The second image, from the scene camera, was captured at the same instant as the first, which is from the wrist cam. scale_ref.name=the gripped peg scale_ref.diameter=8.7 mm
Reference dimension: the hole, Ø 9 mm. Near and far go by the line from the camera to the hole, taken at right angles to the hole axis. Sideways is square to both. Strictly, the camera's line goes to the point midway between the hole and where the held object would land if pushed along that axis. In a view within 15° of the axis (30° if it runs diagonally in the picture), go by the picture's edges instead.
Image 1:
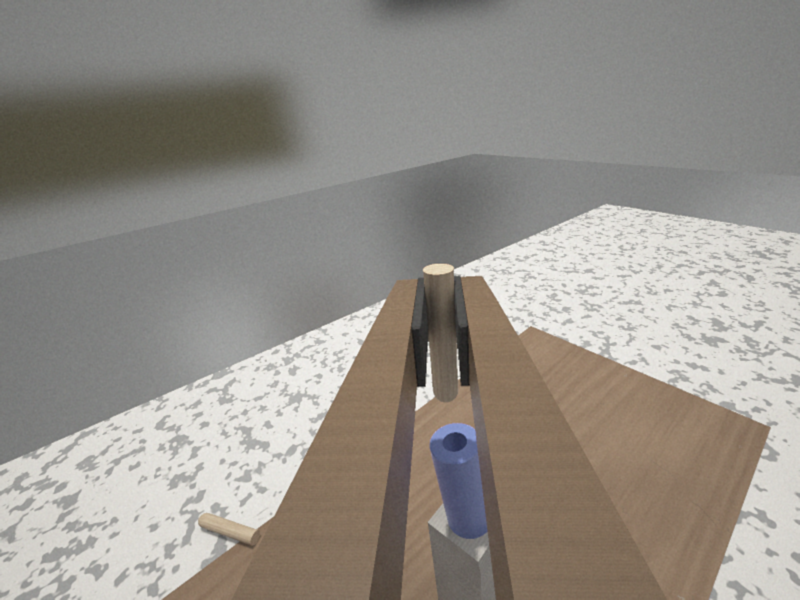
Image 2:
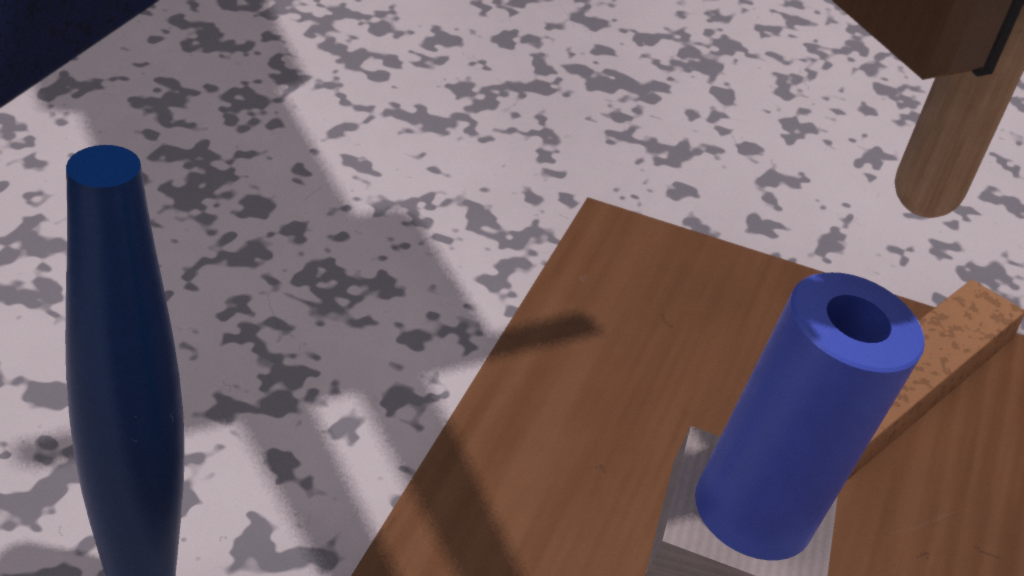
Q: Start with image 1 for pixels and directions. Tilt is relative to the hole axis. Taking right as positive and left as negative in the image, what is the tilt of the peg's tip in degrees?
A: -6°

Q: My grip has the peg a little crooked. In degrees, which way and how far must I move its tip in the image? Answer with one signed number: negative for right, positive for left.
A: -6°

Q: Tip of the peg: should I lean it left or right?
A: Right.
